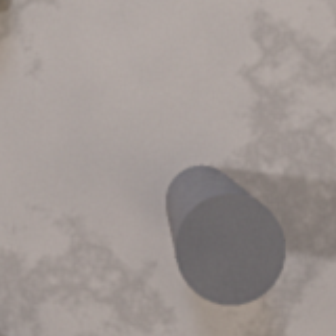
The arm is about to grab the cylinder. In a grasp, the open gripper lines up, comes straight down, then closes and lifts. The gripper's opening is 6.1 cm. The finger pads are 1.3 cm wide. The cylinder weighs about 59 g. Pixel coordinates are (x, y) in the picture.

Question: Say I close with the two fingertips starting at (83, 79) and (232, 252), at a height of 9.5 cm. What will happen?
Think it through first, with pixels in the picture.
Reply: Way in: a finger hits the cylinder at (255, 249).
Answer: A finger hits the cylinder on the way in.
